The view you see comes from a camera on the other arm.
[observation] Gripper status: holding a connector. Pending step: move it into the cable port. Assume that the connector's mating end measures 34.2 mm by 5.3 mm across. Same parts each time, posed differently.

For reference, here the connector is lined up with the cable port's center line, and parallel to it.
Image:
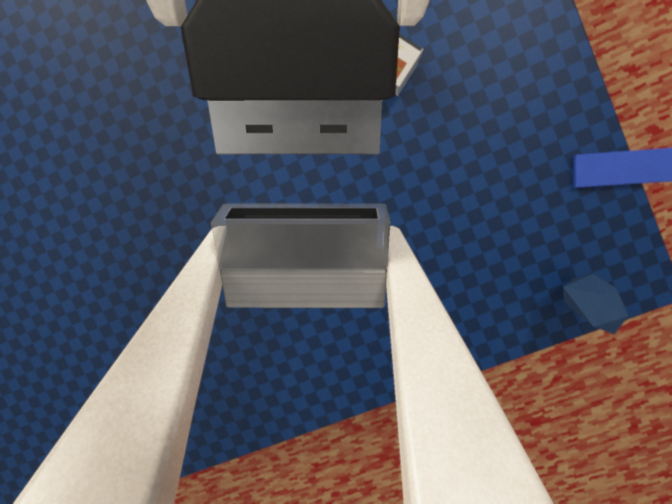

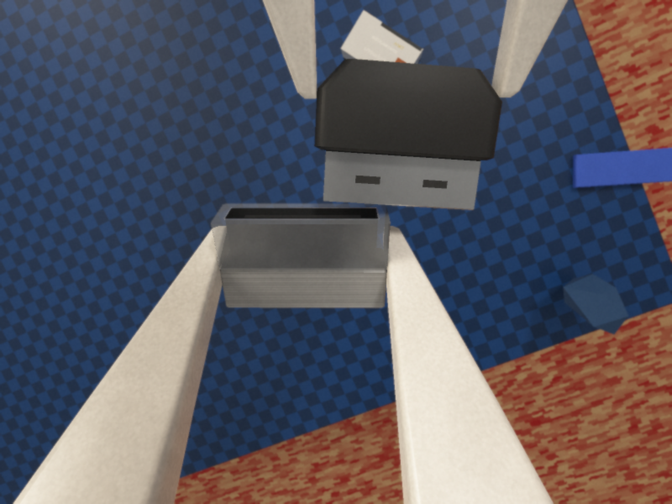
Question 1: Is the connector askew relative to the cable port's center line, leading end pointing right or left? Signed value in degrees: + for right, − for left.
-3
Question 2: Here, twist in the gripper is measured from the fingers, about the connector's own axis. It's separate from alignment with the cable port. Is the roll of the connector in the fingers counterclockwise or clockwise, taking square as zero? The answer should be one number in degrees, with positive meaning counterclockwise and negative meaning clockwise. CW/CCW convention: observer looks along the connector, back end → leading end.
1
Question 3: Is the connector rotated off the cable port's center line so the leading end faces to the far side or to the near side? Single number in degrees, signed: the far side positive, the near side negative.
-17
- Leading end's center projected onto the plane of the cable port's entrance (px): [396, 213]
